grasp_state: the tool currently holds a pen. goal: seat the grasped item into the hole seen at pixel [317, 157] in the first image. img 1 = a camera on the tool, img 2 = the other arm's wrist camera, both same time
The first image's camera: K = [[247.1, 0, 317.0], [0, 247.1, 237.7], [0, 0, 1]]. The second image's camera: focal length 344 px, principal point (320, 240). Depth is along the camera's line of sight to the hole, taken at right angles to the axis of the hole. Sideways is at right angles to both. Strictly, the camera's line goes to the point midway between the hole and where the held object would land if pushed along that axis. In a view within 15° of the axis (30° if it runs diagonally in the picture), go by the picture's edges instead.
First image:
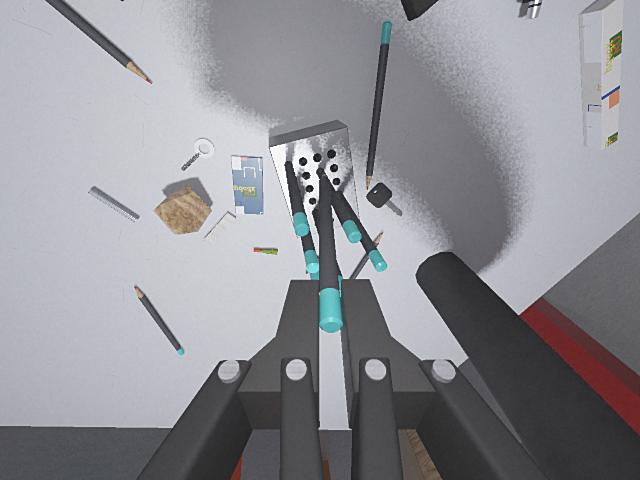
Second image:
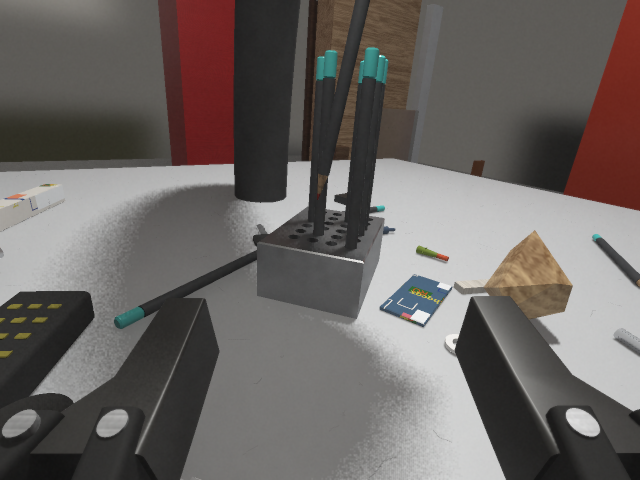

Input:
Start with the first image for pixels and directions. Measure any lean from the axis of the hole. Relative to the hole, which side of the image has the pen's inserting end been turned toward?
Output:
Right
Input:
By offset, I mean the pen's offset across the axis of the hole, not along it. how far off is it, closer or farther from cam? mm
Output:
farther, 5.2 mm
